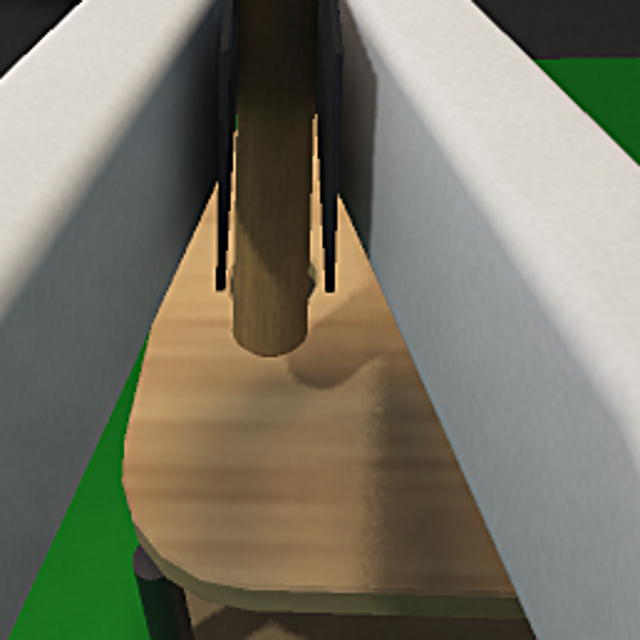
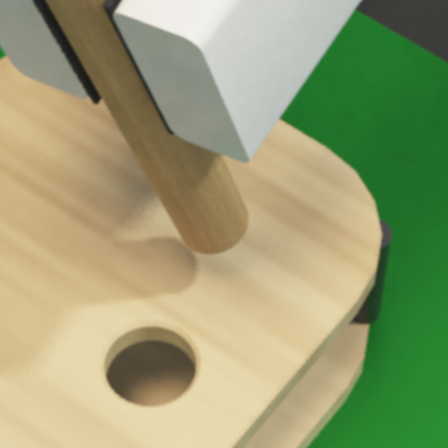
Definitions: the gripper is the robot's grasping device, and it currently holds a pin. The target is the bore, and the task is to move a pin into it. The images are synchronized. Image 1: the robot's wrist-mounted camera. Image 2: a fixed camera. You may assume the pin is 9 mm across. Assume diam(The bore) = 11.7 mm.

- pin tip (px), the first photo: (269, 338)
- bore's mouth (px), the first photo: (273, 277)
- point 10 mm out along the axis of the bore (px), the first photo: (265, 222)
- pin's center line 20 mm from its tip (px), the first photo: (273, 187)
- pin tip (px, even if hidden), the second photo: (215, 225)
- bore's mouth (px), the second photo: (150, 363)
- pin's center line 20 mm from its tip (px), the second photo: (174, 146)
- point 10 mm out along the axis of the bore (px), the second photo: (146, 321)
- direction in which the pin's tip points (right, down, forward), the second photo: [0.18, 0.34, 0.92]
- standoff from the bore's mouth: 8.7 mm
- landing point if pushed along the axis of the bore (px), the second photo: (216, 264)
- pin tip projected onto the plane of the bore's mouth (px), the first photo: (277, 387)

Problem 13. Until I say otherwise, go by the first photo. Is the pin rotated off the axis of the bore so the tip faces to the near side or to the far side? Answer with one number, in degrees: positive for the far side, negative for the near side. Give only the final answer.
-12

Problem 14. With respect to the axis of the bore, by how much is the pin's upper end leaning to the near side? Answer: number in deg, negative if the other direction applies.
-12

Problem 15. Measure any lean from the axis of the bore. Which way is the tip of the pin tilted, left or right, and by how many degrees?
Left, 9 degrees

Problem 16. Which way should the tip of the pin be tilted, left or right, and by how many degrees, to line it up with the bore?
Right, 9 degrees

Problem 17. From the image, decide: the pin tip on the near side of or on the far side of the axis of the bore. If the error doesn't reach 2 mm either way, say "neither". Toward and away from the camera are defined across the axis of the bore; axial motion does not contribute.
near side

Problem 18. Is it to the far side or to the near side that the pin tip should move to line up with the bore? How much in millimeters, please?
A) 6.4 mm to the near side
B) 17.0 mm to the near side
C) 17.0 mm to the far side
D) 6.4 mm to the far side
C
